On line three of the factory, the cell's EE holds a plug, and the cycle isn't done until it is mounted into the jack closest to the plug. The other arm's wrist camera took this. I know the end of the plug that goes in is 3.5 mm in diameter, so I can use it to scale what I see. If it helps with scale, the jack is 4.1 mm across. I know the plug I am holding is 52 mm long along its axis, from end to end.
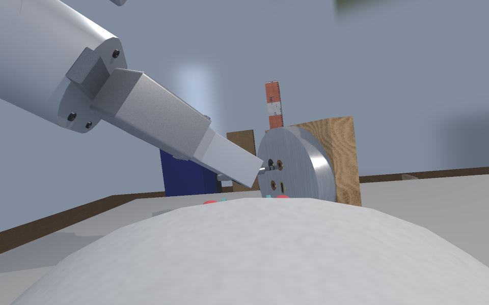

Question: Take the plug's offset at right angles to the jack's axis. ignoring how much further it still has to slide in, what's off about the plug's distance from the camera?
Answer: it's too close

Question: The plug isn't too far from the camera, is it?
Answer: No, it isn't.
